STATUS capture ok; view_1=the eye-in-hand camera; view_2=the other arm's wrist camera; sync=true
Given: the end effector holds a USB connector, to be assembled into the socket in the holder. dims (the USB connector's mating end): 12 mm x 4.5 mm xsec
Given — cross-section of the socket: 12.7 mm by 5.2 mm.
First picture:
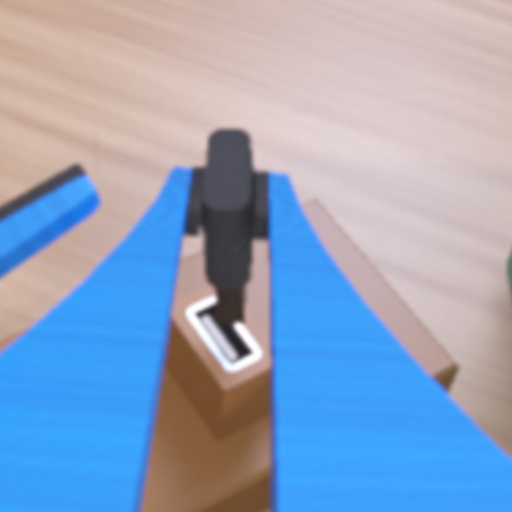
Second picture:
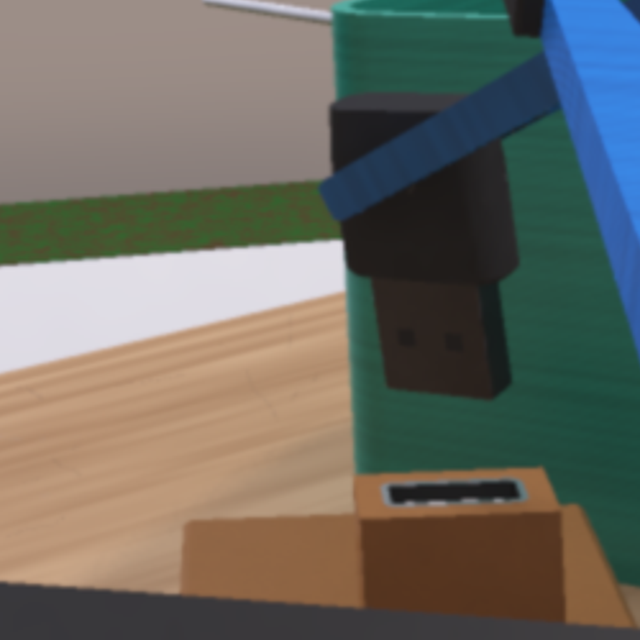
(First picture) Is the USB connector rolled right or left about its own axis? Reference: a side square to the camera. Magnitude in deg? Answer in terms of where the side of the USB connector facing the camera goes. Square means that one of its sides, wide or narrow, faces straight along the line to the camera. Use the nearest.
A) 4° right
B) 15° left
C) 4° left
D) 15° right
C

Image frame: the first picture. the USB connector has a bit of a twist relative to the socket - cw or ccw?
cw

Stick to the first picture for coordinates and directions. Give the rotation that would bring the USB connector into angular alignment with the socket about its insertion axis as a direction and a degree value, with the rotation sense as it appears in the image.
anticlockwise 35 deg

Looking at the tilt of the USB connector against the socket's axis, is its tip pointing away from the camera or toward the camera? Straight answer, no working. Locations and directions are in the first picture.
toward

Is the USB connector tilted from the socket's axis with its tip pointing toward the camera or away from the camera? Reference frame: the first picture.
toward

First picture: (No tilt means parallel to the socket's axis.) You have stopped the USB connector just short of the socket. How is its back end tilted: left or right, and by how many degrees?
Left, 6°

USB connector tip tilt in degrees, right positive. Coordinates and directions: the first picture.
6

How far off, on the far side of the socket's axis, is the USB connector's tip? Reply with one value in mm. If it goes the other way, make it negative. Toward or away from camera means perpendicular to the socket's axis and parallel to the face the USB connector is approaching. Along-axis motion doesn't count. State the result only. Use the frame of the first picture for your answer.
0.4

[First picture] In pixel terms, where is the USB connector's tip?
(232,295)

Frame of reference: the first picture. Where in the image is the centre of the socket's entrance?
(223,333)

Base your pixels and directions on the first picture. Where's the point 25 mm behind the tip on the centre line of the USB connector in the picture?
(228,186)

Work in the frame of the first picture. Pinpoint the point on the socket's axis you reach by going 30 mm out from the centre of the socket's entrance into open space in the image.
(237,219)

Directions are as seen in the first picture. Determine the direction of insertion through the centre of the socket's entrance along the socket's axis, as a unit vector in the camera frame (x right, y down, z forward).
[-0.04, 0.67, 0.74]

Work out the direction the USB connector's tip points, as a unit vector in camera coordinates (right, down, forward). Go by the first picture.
[0.05, 0.71, 0.70]

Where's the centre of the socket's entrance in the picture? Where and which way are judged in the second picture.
(453,492)

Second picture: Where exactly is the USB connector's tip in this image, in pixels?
(449,387)

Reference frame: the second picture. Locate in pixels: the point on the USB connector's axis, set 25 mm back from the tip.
(413,141)

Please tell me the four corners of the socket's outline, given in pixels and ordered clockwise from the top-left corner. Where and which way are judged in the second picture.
(387,485), (514,480), (522,499), (391,505)

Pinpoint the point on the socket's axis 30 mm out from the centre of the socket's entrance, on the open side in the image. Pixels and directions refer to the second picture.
(439,192)

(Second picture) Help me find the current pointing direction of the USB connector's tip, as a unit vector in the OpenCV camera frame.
[0.15, 0.98, 0.12]

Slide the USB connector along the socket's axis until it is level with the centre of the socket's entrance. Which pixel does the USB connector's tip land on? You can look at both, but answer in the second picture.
(454,489)

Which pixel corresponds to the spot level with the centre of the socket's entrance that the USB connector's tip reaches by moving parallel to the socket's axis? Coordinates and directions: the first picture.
(227,331)
